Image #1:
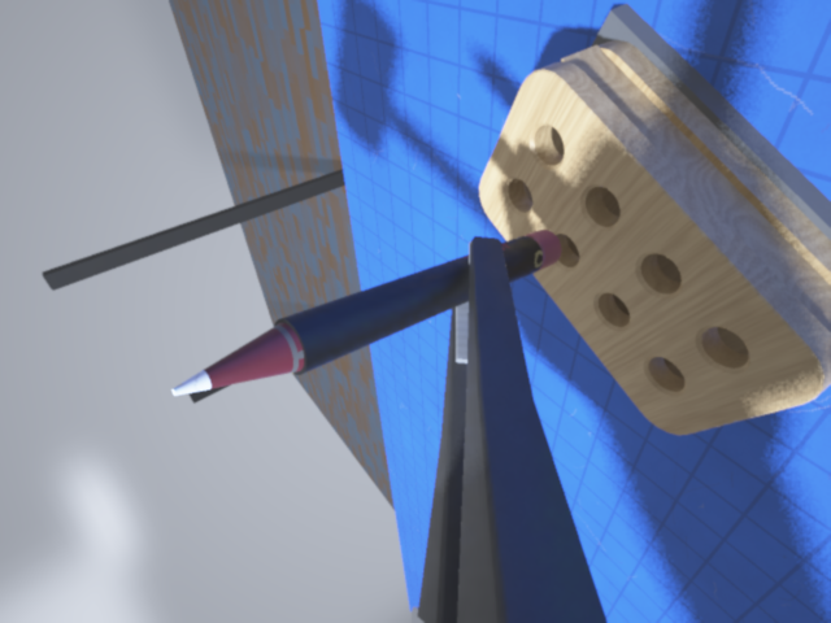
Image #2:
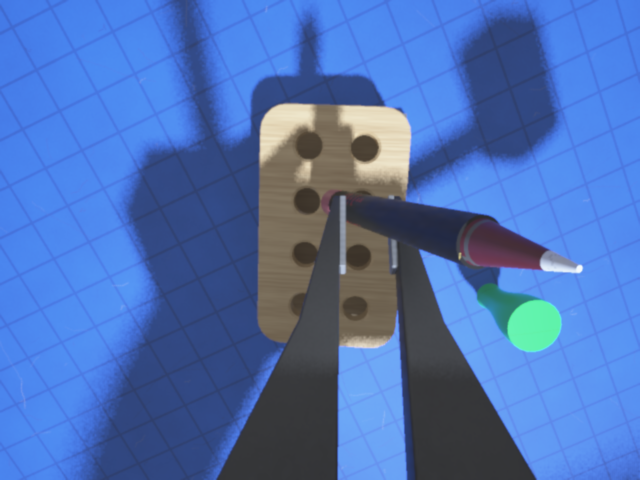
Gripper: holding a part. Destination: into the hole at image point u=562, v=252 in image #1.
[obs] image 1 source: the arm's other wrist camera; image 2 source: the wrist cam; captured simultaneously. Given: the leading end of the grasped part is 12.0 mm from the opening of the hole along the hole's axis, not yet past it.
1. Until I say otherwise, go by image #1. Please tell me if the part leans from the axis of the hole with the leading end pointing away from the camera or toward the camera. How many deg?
20° away
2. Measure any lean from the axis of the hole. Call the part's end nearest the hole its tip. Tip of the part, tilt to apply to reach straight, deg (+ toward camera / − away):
20°
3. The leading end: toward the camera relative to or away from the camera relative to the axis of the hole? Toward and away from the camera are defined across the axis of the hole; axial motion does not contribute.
Toward
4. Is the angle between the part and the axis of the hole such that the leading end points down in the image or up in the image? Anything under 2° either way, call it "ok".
Down
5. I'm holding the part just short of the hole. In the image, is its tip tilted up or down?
Down
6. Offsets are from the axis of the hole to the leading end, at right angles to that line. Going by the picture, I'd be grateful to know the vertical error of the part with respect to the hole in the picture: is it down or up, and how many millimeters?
Up, 4 mm
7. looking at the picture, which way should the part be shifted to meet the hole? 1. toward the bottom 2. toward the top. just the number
1
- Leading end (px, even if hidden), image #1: [546, 247]
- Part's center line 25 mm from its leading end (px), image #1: [491, 268]
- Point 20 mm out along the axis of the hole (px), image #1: [513, 280]
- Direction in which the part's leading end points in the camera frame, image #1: [0.71, -0.29, 0.64]
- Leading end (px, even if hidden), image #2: [332, 202]
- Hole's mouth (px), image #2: [306, 201]
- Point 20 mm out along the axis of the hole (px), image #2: [301, 205]
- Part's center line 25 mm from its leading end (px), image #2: [358, 209]
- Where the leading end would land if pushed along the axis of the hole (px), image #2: [333, 200]
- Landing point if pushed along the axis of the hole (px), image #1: [577, 229]
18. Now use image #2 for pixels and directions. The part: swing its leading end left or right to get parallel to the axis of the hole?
Right
